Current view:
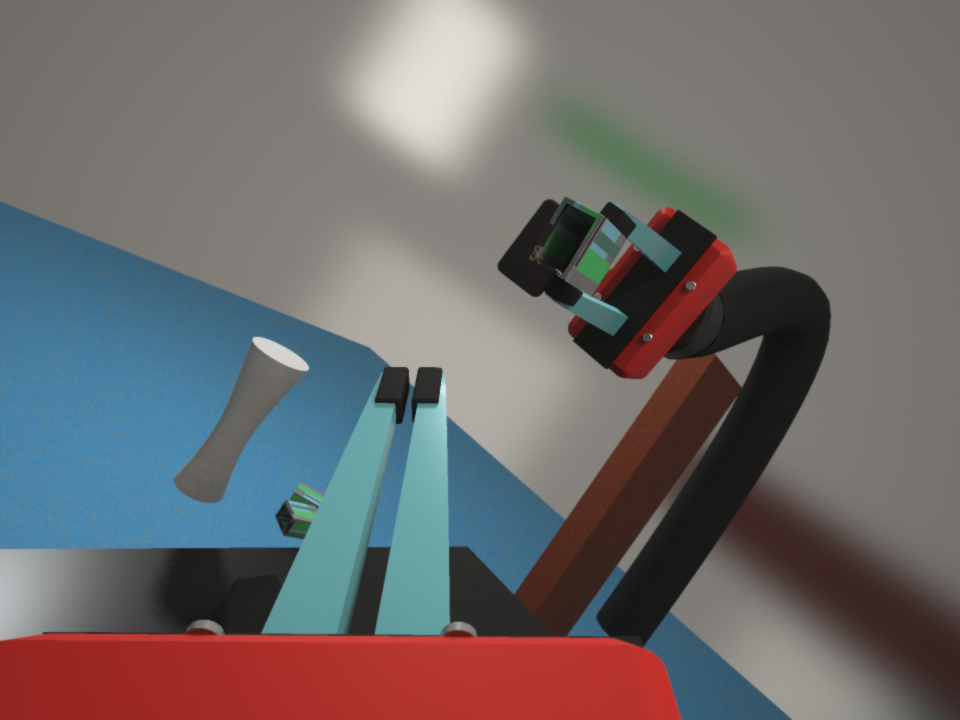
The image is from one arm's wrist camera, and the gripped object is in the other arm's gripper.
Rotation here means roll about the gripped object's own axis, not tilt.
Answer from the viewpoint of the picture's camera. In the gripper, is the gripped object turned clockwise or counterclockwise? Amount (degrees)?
Counterclockwise, 8°

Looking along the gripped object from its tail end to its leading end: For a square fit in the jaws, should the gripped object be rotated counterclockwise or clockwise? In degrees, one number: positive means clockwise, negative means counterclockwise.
-8

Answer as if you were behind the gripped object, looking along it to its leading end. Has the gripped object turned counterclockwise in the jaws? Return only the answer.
No

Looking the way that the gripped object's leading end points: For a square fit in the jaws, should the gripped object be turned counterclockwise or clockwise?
Counterclockwise
